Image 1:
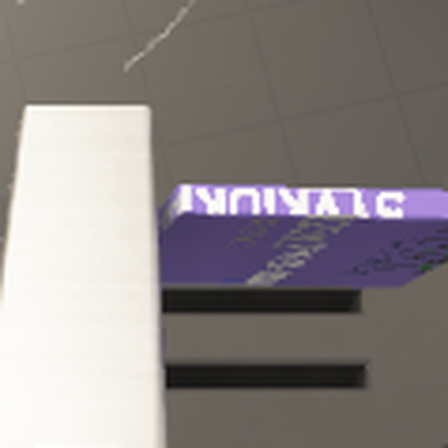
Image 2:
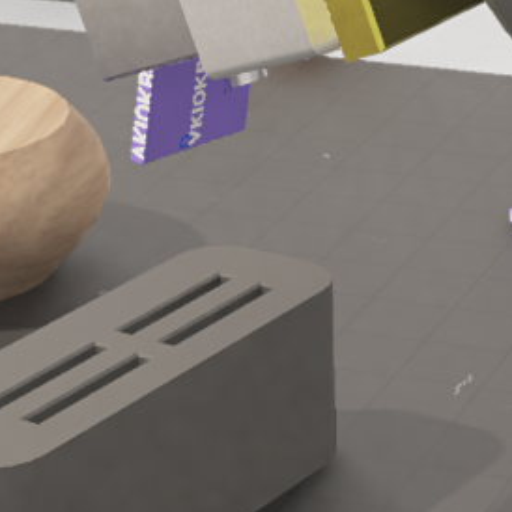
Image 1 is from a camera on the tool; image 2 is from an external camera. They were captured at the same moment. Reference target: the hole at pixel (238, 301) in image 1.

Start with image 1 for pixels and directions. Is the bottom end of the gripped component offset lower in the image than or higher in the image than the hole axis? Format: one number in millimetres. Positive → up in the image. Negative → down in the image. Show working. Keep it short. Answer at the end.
Leading end at (259, 273), hole at (238, 301)
Gap along the axis ≈ 24.9 mm
Pushed straight in, it lands at (234, 339)
Its miss has a component of 37.9 px down in the image
Scale that way ≈ 10.07 px/mm
Offset = 37.9 / 10.07 = 3.8 mm
Answer: -3.8
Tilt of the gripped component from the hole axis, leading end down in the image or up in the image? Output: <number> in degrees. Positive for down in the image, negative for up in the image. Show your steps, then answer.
Leading end at (259, 273)
30 mm back along its center line: (344, 208)
If it were straight, that would be at (301, 163)
The difference has a component of 43.3 px down in the image
At about 13.61 px/mm, that's 43.3 / 13.61 = 3.2 mm
Its tail end leans asin(3.2 / 30) = 6° that way, so its leading end points up in the image
Answer: -6
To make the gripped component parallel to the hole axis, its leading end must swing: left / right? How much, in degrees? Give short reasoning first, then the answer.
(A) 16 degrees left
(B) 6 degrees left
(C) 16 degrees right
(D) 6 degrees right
Leading end at (259, 273)
30 mm back along its center line: (344, 208)
If it were straight, that would be at (301, 163)
The difference has a component of 40.7 px right
At about 14.18 px/mm, that's 40.7 / 14.18 = 2.9 mm
Its tail end leans asin(2.9 / 30) = 6° that way, so its leading end points left
Answer: D
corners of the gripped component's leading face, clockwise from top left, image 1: (120, 258), (396, 263), (397, 288), (120, 282)
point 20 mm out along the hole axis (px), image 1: (258, 246)
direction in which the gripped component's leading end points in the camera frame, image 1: [-0.10, 0.29, 0.95]
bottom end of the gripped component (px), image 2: (188, 145)
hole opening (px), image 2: (176, 302)
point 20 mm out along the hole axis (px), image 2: (171, 172)
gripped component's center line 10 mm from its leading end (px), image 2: (196, 78)
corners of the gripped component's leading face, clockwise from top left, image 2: (130, 161), (233, 126), (244, 130), (142, 165)
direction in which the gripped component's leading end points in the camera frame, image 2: [-0.14, 0.94, 0.31]
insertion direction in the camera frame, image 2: [0.00, 0.94, 0.34]
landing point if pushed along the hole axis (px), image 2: (195, 309)
